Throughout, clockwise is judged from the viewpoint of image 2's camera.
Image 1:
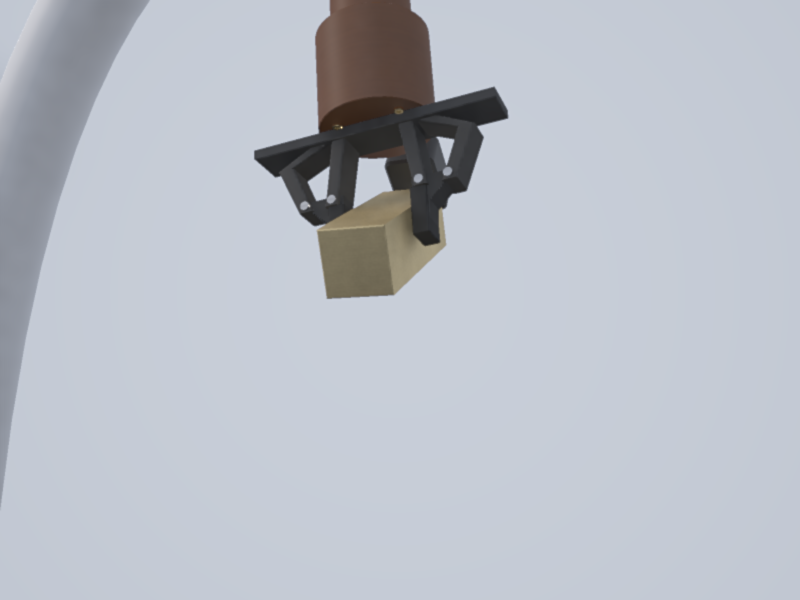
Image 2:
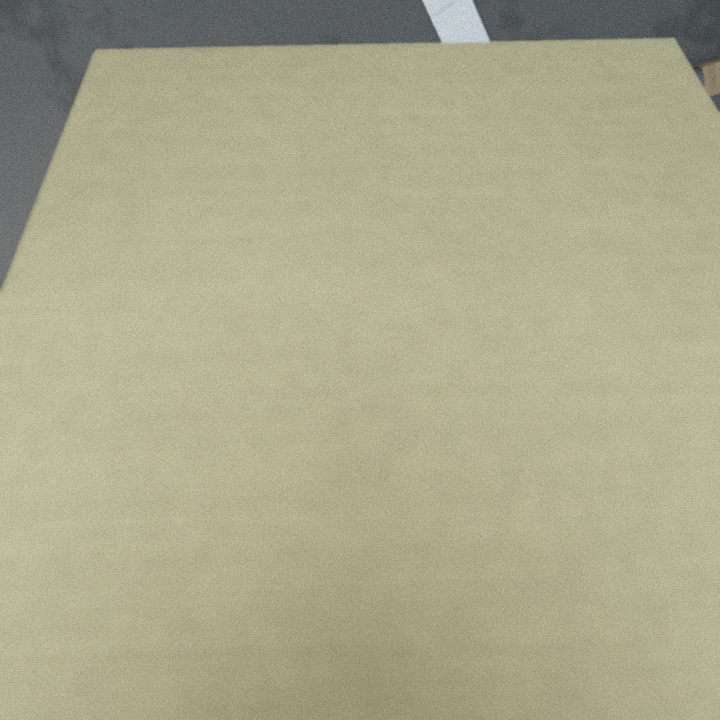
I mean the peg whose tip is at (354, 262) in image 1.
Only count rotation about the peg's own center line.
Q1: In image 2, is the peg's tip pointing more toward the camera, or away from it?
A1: away

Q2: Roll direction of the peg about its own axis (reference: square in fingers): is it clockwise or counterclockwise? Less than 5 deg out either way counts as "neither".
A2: counterclockwise
